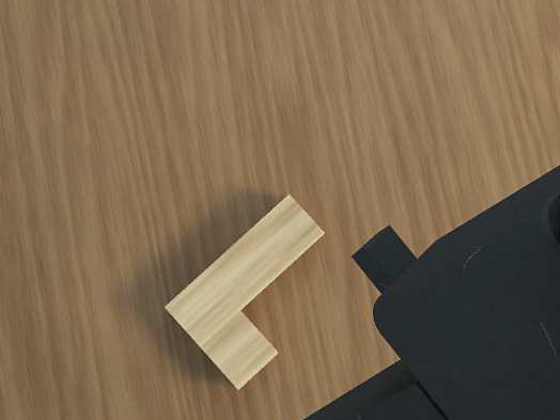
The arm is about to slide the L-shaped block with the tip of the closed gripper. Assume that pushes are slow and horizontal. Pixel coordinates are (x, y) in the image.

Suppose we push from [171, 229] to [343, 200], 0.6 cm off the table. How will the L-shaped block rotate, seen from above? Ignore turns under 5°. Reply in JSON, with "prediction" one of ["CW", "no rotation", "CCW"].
{"prediction": "CW"}
